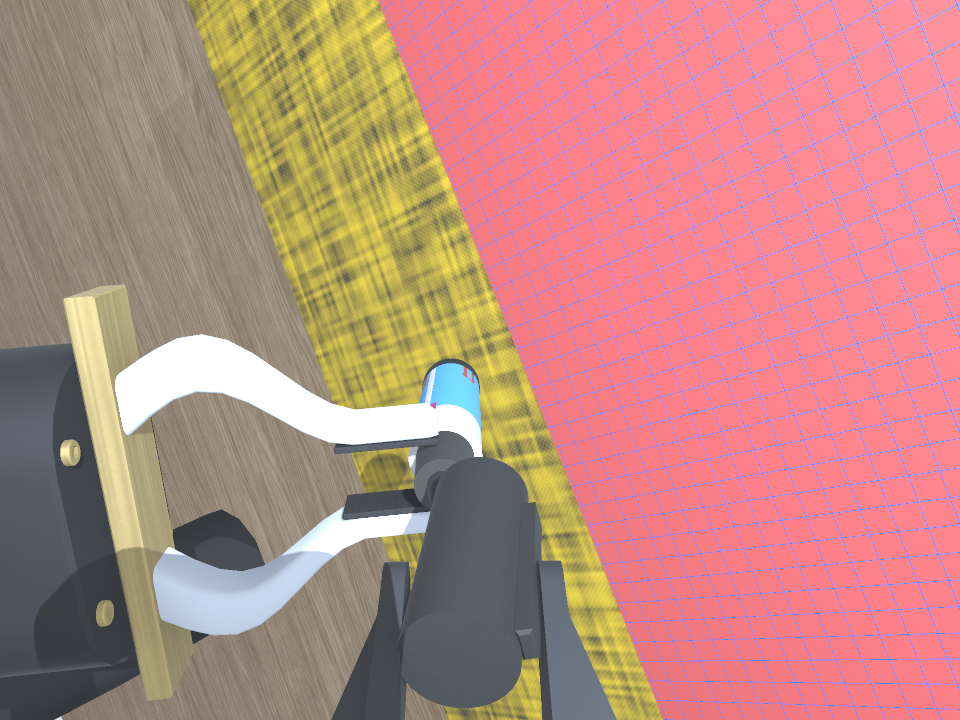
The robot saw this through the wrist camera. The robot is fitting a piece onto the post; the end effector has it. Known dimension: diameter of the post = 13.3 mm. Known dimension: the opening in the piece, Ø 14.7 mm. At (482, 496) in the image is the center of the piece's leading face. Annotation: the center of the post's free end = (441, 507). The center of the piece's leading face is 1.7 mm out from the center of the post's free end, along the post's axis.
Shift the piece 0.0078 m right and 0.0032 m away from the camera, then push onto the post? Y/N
No. That move goes the wrong way. Swing the piece's back end 5° right and 9° toward the camera, pivoting on its leading end. Shift the piece 0.0078 m left and 0.0032 m away from the camera. Then slide it straight on.
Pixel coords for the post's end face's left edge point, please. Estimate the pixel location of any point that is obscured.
(430, 507)
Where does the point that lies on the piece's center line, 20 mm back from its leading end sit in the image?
(472, 562)
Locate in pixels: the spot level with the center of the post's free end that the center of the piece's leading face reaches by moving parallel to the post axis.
(481, 493)
